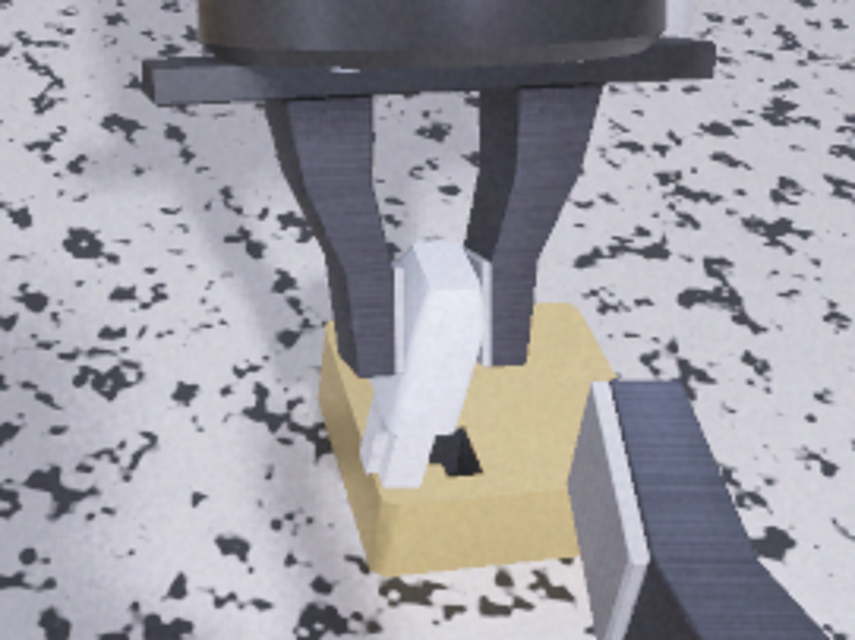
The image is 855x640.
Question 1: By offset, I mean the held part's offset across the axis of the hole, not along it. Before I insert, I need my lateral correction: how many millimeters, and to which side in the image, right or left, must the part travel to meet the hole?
10.6 mm, right

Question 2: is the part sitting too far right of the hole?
no

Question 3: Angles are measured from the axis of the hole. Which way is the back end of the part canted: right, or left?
It's canted right.

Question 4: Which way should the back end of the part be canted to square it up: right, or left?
It should be canted left.

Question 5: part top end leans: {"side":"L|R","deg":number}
{"side":"R","deg":4}

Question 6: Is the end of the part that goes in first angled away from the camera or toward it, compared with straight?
toward

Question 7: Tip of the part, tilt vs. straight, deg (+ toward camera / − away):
2°

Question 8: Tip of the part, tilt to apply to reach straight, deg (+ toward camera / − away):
-2°

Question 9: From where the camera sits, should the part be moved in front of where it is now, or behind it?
behind

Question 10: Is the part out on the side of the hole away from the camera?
No

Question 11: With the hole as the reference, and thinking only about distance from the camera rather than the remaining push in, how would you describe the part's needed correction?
Further from the camera
